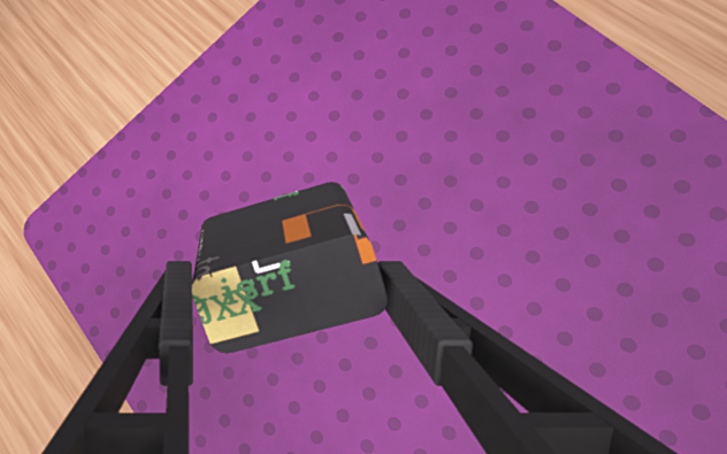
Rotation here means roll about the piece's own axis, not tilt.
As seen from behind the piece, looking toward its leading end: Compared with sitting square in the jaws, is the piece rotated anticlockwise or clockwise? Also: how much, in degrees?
19 deg anticlockwise
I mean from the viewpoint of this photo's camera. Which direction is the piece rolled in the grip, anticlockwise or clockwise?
Anticlockwise
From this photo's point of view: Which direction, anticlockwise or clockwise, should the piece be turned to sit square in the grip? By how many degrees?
19 deg clockwise
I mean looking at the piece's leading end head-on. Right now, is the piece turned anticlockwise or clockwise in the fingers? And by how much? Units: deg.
19 deg clockwise
